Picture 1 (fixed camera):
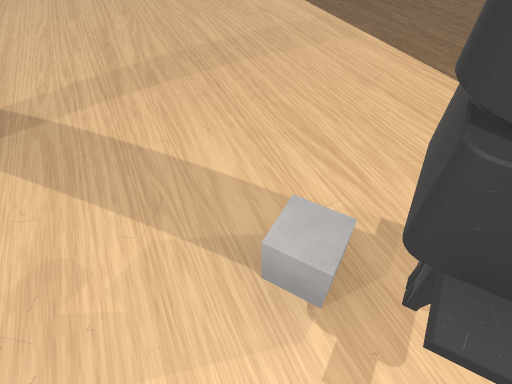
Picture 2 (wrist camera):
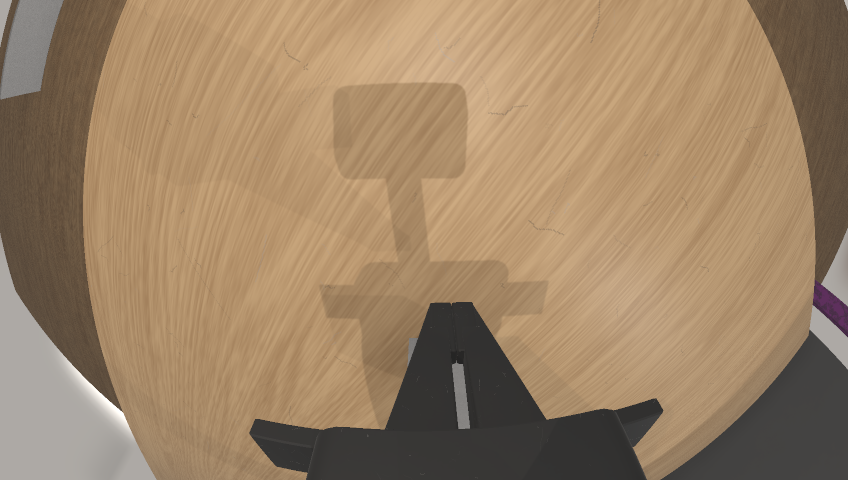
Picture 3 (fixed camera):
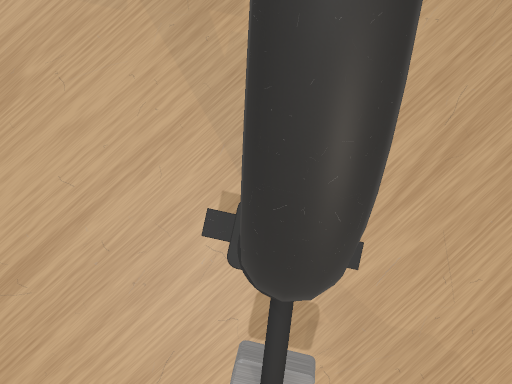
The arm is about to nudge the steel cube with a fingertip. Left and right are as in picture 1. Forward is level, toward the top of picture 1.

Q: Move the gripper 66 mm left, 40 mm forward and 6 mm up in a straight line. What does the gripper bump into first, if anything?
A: The steel cube
